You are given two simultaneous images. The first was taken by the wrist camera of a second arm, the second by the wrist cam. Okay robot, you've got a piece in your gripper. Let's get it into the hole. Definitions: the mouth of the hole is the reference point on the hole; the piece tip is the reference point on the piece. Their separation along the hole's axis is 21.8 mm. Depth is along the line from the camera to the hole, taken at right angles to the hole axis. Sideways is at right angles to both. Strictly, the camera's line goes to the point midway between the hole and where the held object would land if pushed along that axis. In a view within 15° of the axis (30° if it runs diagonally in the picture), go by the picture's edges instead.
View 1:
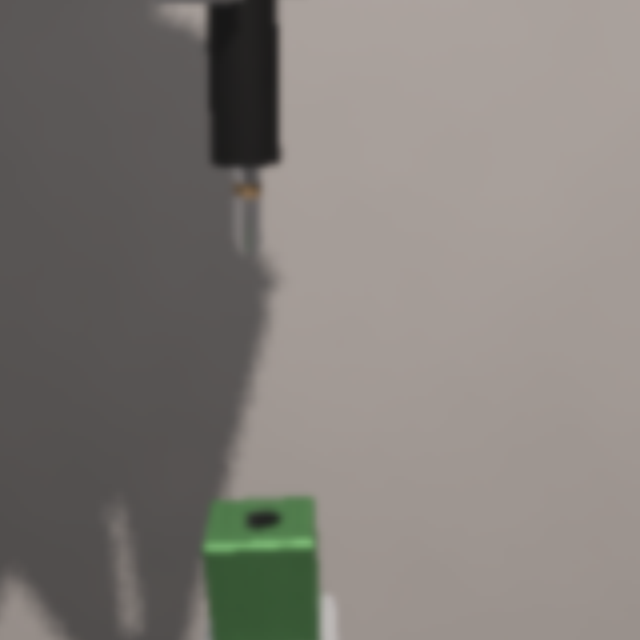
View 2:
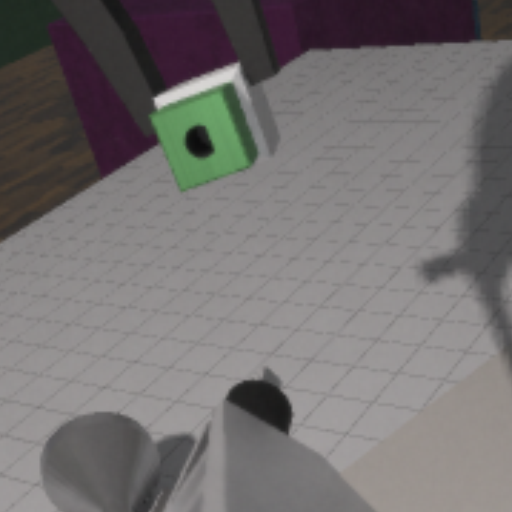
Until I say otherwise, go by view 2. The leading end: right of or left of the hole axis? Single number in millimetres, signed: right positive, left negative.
22.4
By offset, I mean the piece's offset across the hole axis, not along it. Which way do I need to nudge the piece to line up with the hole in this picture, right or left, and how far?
Left, 22.4 mm
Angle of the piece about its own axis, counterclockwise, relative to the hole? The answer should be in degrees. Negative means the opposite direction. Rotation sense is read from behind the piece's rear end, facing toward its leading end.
27
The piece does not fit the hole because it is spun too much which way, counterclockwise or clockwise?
counterclockwise
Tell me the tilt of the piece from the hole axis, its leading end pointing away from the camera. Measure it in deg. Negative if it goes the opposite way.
-2
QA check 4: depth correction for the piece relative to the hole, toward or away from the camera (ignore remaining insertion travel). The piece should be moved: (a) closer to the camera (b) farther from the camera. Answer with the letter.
a
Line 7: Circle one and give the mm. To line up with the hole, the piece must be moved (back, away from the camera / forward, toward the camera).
Forward, toward the camera, 20.9 mm
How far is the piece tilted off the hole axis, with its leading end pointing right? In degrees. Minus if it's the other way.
2
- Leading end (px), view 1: (248, 256)
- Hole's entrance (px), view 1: (260, 519)
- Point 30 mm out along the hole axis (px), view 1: (238, 250)
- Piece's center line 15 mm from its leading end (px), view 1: (245, 136)
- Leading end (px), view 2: (270, 375)
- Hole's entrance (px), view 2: (200, 141)
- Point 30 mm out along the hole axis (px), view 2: (164, 179)
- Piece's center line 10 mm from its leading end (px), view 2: (260, 404)
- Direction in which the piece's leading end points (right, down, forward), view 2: [0.05, -0.48, 0.88]
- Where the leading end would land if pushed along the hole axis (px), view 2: (280, 325)
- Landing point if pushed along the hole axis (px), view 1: (261, 417)
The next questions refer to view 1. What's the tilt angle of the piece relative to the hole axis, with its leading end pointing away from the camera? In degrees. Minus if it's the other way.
0
